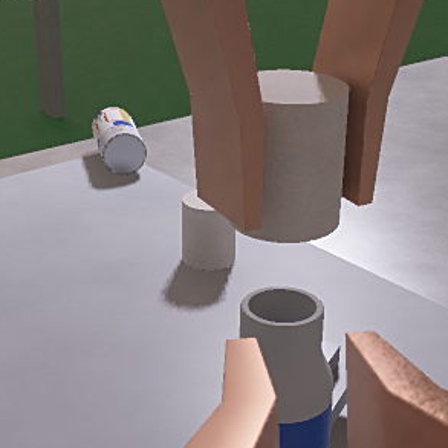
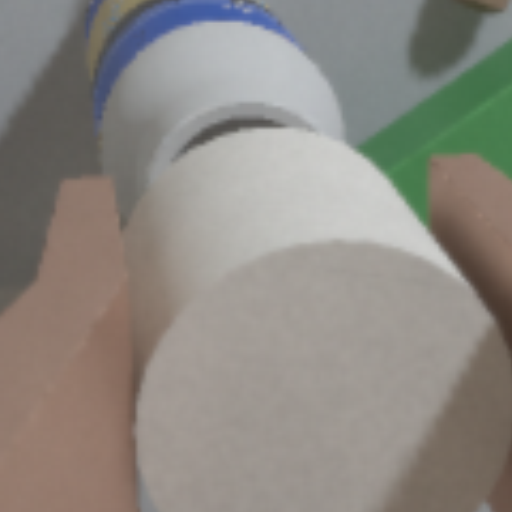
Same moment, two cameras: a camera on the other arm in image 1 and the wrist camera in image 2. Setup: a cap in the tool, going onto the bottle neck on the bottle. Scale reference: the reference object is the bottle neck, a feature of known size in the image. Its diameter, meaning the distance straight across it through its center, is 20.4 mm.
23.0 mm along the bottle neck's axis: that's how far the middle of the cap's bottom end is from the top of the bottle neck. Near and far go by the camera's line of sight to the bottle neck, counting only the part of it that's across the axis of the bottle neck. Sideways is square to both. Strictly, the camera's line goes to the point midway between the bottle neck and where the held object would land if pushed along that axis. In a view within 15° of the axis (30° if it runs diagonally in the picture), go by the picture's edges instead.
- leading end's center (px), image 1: [283, 219]
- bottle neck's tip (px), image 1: [282, 305]
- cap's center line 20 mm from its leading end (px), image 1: [287, 137]
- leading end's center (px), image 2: [268, 274]
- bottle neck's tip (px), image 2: [246, 199]
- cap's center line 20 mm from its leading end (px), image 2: [303, 359]
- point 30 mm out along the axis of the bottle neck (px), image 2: [289, 299]
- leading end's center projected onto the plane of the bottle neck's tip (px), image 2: [237, 200]
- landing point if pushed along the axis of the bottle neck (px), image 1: [279, 306]

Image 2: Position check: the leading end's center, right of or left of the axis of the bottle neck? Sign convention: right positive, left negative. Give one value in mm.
-1

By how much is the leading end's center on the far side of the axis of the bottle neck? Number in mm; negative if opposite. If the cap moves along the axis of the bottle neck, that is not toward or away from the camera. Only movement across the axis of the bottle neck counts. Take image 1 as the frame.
-1
